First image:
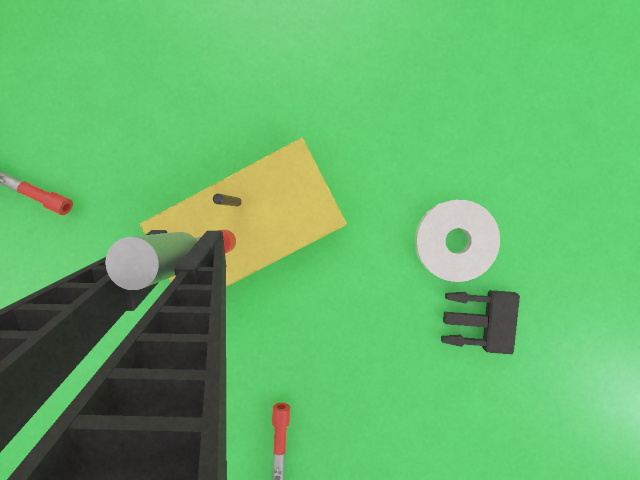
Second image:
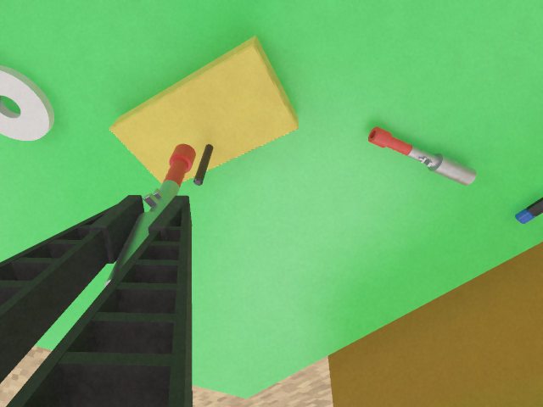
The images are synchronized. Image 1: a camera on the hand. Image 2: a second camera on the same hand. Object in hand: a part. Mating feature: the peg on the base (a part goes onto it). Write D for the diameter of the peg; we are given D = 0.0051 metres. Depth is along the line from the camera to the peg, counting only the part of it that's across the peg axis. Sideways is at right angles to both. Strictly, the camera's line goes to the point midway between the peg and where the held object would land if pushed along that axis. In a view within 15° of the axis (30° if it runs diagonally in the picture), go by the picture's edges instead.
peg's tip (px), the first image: (217, 198)
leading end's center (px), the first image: (224, 241)
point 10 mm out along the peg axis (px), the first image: (210, 197)
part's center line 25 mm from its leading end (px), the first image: (207, 245)
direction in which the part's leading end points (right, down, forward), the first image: [0.02, -0.06, 1.00]
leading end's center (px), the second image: (185, 152)
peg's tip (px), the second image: (197, 182)
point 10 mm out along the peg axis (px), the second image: (194, 194)
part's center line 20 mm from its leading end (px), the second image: (175, 175)
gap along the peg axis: 0.1 mm
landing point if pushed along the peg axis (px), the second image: (185, 152)
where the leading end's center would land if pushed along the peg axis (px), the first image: (224, 241)
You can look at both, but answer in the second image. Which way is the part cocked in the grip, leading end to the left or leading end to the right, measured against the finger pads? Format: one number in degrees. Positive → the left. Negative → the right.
0
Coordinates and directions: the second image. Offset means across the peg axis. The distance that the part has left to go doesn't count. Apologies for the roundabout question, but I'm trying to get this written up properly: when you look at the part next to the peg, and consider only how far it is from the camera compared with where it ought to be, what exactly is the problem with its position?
It's too close to the camera
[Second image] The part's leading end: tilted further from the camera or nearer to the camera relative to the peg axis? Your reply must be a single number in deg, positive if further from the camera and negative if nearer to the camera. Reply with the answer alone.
0
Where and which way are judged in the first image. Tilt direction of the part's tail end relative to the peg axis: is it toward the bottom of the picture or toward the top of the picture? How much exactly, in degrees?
0°
